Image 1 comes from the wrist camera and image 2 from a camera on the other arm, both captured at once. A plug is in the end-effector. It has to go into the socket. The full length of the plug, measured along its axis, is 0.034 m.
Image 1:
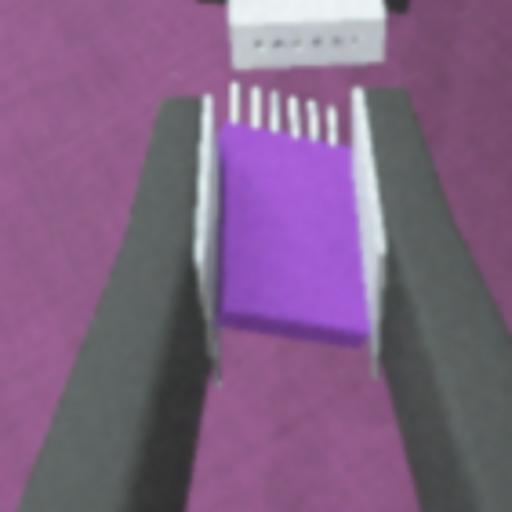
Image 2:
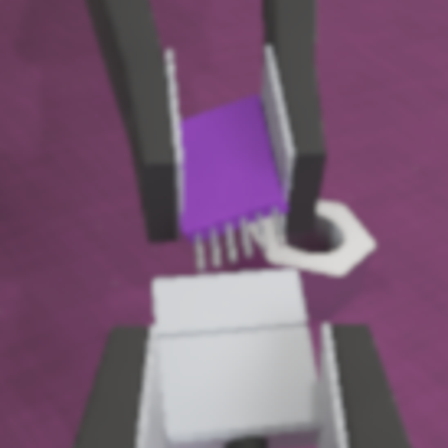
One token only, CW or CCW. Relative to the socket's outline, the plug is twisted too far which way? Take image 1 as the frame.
CW
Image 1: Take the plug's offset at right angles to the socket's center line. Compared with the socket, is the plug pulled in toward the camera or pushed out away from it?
Pushed out
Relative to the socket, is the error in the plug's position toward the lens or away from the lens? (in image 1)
Away from the lens
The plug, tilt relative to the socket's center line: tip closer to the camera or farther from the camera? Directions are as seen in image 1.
Closer
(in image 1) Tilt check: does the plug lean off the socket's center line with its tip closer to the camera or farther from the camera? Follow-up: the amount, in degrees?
6 degrees closer
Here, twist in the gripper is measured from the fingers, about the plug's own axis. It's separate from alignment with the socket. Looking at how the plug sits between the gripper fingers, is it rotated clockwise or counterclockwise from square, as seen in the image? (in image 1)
Clockwise
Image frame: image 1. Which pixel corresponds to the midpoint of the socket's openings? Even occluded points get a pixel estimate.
(308, 43)
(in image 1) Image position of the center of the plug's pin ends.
(284, 98)
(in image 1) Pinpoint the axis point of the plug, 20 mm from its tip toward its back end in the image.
(289, 223)
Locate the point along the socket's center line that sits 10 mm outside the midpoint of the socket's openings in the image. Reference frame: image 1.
(312, 90)
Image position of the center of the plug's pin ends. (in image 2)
(241, 258)
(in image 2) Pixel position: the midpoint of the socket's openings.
(224, 289)
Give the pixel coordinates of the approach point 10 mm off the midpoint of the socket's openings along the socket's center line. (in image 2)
(217, 233)
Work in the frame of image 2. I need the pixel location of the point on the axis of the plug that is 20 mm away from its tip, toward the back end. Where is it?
(226, 168)
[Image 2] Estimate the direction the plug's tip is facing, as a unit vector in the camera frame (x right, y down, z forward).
[0.14, 0.76, -0.64]
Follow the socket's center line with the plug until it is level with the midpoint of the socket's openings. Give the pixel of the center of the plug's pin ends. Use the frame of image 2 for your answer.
(247, 299)
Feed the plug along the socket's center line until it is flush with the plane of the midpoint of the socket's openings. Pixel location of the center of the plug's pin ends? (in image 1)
(283, 63)
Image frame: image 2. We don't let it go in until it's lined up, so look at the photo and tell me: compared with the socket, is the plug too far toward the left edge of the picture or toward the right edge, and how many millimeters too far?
Toward the right edge, 3.0 mm
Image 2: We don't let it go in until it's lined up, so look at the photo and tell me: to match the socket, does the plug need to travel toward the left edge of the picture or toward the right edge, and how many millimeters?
Toward the left edge, 3.0 mm
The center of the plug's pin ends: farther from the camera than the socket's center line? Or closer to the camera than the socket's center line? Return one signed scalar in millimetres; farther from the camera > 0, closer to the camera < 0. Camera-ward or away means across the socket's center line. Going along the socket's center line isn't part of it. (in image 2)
+3.4
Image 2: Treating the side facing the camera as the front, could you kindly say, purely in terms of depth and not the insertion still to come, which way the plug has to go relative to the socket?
Toward the front
